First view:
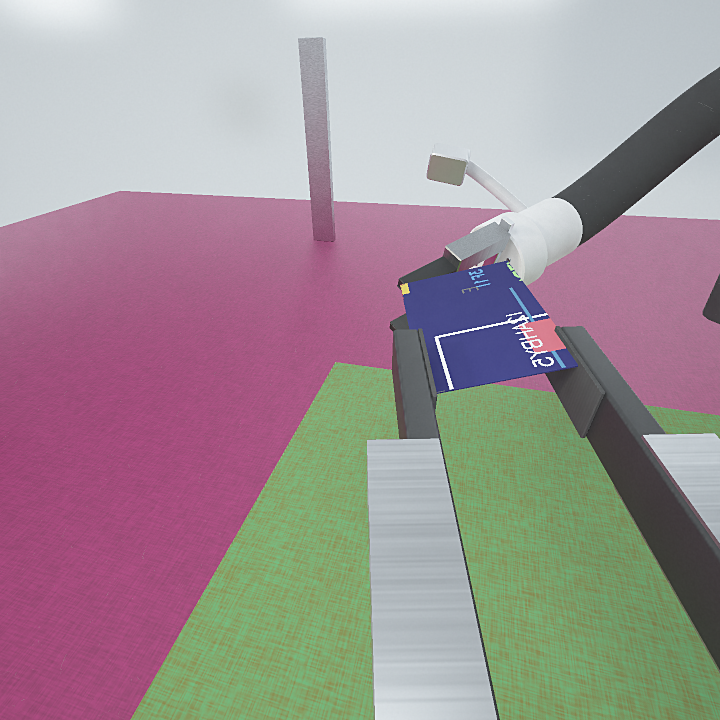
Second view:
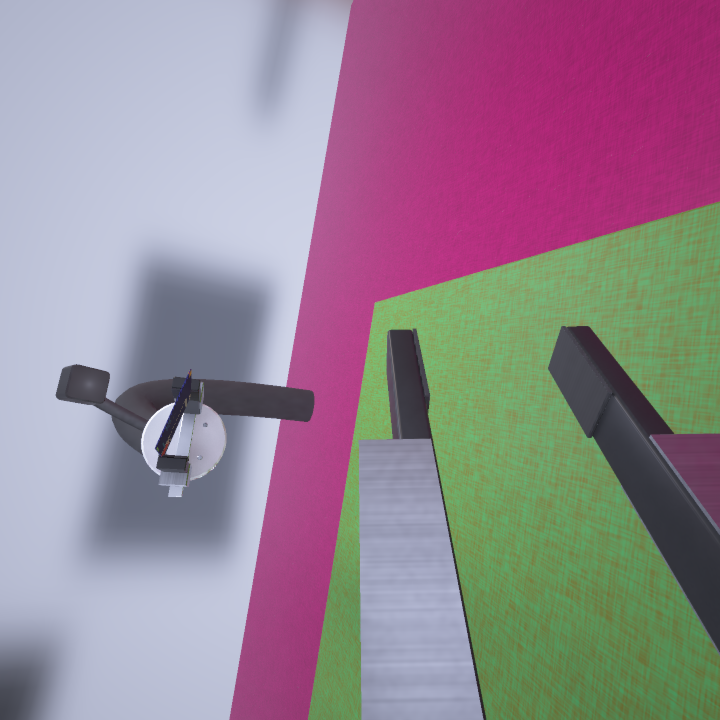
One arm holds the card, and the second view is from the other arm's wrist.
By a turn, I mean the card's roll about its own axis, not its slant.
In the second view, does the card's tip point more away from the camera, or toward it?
toward
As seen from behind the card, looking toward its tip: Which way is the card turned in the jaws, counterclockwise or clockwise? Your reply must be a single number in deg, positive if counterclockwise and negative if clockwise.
13
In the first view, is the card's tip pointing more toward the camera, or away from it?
away
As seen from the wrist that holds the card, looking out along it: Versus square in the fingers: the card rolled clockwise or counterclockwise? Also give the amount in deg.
counterclockwise, 13°
